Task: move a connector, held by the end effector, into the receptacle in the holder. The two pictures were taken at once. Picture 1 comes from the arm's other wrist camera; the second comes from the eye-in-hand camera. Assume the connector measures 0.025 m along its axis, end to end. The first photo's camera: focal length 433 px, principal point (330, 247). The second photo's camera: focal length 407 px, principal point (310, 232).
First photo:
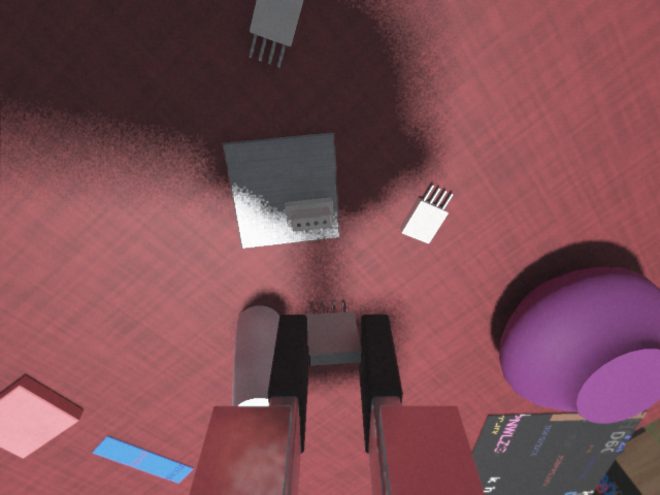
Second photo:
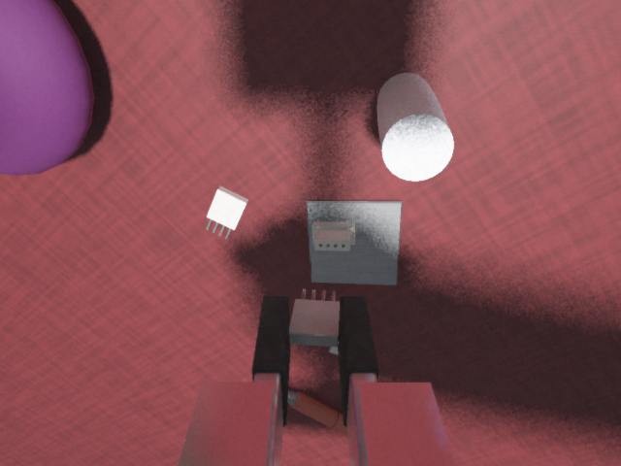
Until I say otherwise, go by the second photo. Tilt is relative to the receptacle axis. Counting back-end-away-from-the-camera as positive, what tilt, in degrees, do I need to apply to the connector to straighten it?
4 degrees
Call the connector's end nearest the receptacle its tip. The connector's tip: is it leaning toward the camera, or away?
away
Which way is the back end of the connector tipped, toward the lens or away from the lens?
Toward the lens
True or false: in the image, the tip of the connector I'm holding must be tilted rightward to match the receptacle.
True
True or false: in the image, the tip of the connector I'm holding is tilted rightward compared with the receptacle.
False
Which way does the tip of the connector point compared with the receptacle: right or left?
Left
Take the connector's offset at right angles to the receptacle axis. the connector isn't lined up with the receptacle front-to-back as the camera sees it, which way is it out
forward, toward the camera
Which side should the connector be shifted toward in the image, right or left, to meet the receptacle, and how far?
Right, 2.0 mm
